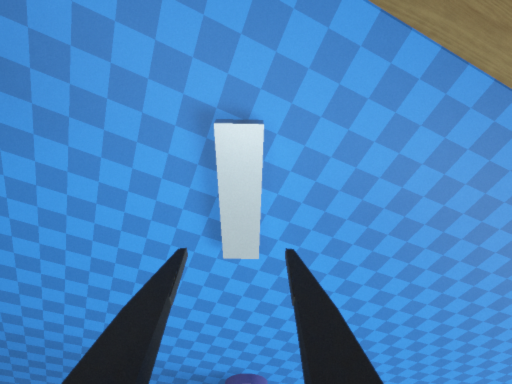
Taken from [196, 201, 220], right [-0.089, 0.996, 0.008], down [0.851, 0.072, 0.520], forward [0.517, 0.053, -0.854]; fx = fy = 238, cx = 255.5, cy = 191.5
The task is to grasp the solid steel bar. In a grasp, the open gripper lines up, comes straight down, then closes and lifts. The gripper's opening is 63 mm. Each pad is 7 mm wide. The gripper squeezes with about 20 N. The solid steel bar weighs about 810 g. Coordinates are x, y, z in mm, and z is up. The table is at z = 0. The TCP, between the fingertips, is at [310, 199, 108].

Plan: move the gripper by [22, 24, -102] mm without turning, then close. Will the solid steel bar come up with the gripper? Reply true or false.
false

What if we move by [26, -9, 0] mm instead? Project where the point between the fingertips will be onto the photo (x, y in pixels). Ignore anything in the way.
[221, 277]

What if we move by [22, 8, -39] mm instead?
[247, 237]
